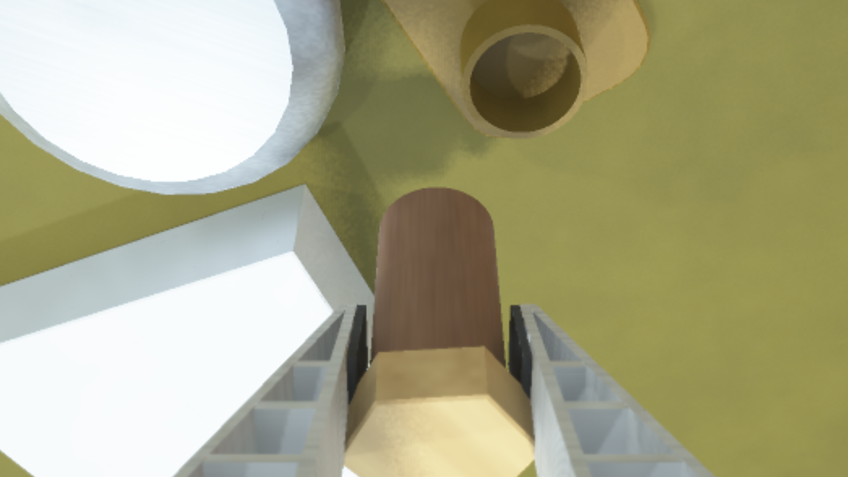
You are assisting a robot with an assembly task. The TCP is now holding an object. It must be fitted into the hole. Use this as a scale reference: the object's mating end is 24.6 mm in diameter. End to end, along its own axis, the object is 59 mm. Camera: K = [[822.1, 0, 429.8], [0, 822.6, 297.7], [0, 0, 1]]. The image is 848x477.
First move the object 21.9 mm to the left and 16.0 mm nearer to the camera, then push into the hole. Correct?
No. That move goes the wrong way. Shift the object 21.9 mm to the right and 16.0 mm nearer to the camera. Then slide it straight in.
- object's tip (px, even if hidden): (436, 227)
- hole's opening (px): (525, 84)
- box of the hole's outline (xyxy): [470, 32, 580, 132]
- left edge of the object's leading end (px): (389, 231)
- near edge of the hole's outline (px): (523, 32)
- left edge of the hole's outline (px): (469, 90)
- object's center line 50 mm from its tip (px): (438, 412)
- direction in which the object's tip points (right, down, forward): [0.00, -0.70, 0.72]
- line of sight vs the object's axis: 39 deg
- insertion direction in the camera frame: [0.00, -0.70, 0.72]
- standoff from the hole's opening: 28.2 mm
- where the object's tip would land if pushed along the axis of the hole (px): (435, 153)
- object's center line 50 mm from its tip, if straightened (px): (438, 412)
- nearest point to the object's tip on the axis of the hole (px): (536, 156)
